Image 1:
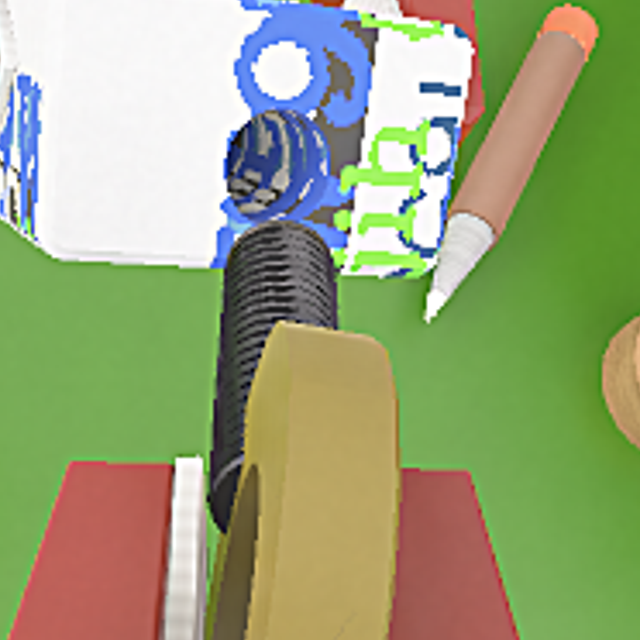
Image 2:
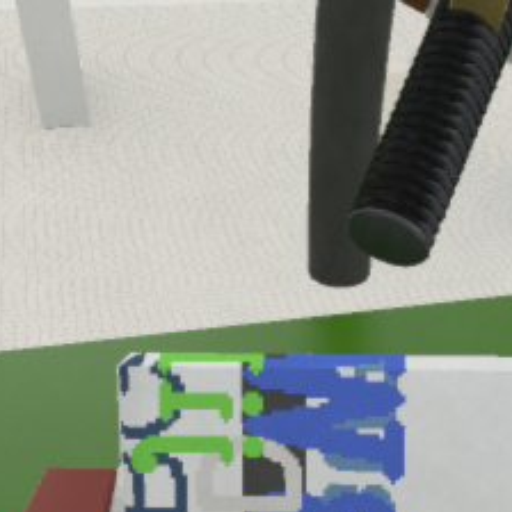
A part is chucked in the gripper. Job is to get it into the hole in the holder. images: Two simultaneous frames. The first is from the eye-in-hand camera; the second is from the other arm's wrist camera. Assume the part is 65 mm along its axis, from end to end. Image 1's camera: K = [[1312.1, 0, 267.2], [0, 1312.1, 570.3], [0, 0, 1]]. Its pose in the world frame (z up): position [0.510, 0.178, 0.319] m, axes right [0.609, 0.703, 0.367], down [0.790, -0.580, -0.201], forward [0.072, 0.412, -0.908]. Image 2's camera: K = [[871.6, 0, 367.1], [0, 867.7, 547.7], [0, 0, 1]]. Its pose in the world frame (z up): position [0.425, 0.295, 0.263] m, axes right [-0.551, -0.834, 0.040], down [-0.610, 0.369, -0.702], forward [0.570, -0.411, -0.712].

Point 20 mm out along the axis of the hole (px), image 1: (373, 202)
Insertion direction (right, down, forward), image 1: [-0.39, -0.39, 0.83]
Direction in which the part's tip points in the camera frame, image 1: [0.01, -0.68, 0.73]
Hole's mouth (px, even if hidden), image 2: (343, 359)
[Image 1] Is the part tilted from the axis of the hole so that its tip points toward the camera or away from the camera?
Away
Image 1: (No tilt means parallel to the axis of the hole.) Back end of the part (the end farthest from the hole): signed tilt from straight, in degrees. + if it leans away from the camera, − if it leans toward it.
-14.6°
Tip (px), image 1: (280, 267)
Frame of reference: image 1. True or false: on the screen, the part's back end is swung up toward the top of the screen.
False
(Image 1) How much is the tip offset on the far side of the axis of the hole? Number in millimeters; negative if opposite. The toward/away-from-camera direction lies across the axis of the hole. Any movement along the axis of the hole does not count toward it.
-2
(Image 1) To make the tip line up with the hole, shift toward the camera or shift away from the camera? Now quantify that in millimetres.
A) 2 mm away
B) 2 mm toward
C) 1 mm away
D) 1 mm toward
A
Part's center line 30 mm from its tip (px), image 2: (476, 21)
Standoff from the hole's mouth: 13 mm
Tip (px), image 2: (386, 241)
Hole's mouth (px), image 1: (278, 169)
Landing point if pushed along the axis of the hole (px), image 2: (385, 361)
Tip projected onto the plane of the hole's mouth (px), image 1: (227, 240)
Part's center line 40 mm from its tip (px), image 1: (275, 575)
